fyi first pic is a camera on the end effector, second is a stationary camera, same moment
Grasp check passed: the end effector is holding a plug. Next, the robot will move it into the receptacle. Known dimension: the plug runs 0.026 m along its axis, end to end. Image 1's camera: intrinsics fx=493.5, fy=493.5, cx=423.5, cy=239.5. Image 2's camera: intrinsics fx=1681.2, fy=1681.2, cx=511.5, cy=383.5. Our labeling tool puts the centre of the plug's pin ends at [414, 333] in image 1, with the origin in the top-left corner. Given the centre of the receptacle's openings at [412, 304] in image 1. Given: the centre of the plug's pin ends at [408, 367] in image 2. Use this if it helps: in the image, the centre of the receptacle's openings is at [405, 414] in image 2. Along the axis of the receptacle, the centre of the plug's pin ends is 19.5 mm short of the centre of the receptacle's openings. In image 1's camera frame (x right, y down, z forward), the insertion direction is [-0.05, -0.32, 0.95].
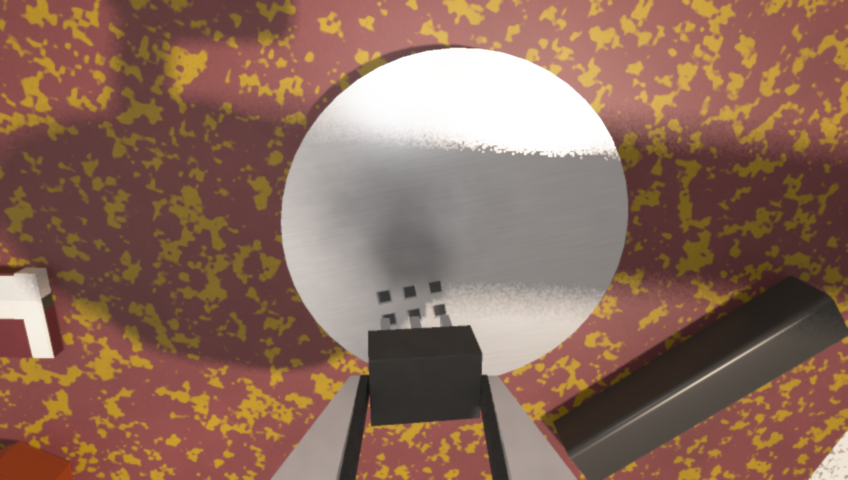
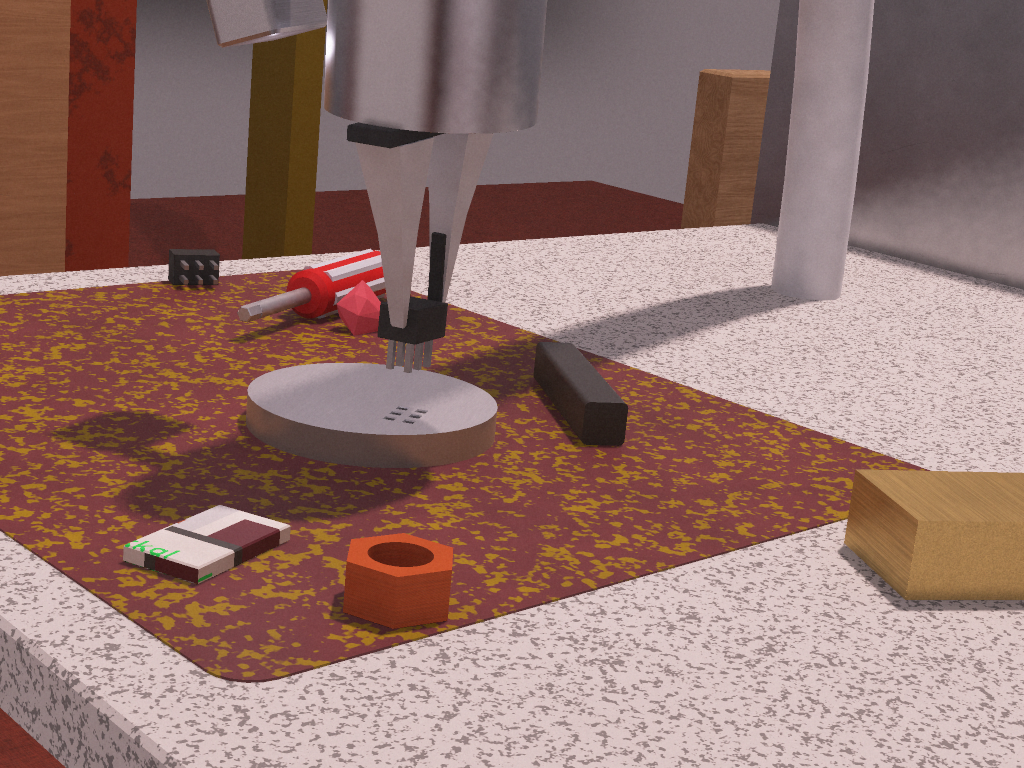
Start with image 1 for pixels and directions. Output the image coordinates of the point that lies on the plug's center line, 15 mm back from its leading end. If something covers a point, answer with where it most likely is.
[420, 363]

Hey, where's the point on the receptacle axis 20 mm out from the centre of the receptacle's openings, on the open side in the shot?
[414, 336]

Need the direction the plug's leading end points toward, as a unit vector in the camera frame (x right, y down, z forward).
[-0.11, -0.31, 0.95]

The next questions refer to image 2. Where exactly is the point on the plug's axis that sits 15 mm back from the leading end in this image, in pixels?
[411, 330]

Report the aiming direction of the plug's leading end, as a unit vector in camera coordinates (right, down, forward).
[-0.11, 0.97, 0.21]

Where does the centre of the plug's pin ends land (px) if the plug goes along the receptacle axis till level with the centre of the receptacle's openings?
[404, 414]

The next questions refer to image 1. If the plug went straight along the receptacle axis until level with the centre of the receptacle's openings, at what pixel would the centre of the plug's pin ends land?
[412, 302]

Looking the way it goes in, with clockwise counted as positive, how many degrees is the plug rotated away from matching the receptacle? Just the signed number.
+10

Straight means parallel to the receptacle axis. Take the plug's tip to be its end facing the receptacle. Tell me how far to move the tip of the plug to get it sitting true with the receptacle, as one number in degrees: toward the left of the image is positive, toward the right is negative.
-3°

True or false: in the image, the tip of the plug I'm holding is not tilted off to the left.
False
